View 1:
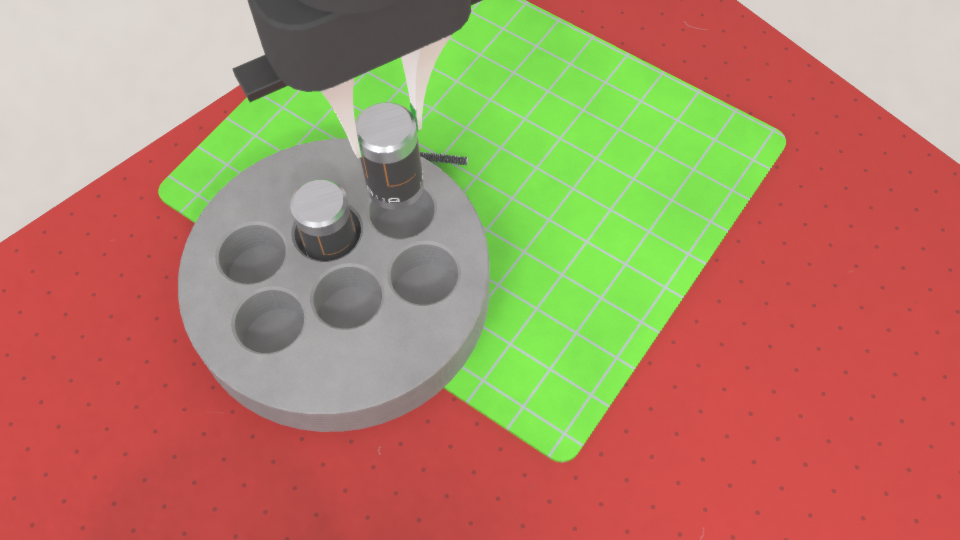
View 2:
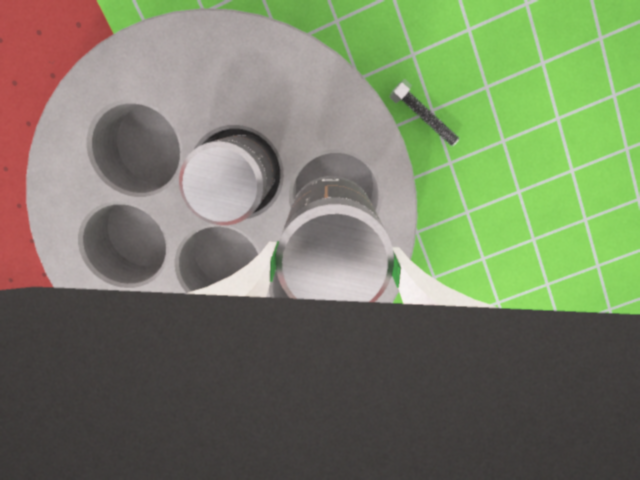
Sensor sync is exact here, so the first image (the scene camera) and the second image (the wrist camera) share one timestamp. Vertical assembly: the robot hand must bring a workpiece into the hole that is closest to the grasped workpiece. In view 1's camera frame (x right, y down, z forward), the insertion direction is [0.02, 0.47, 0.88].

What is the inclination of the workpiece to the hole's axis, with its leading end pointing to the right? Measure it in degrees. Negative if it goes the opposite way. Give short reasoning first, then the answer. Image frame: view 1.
Leading end at [395, 187]
50 mm back along its center line: [386, 135]
If it were straight, that would be at [386, 135]
The difference has a component of 0.2 px to the left
At about 1.93 px/mm, that's 0.2 / 1.93 = 0.1 mm
Its back end leans asin(0.1 / 50) = 0° that way
Answer: 0

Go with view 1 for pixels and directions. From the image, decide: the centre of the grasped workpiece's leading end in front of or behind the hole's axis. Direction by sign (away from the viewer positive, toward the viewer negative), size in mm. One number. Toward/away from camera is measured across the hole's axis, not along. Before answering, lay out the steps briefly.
Leading end at [395, 187], hole at [401, 208]
Gap along the axis ≈ 27.8 mm
Pushed straight in, it lands at [400, 212]
Its miss has a component of 4.2 px toward the viewer
Scale that way ≈ 1.45 px/mm
Offset = 4.2 / 1.45 = 2.9 mm
Answer: -2.9

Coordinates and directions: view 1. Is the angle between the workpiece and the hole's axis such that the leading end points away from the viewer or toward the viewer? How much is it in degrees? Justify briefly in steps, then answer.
Leading end at [395, 187]
50 mm back along its center line: [386, 135]
If it were straight, that would be at [386, 135]
The difference has a component of 0.5 px away from the viewer
At about 1.57 px/mm, that's 0.5 / 1.57 = 0.3 mm
Its back end leans asin(0.3 / 50) = 0° that way
Answer: 0 degrees
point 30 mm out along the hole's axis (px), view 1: [396, 180]
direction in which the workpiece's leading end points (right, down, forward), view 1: [0.02, 0.47, 0.88]
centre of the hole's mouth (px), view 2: [335, 197]
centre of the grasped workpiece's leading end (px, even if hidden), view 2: [331, 215]
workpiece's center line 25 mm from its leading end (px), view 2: [332, 232]
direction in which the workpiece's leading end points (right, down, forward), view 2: [0.01, -0.27, 0.96]
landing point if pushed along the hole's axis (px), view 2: [330, 202]

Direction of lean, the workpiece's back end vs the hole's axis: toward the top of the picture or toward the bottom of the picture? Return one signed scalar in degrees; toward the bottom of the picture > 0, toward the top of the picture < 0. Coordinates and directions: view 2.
0
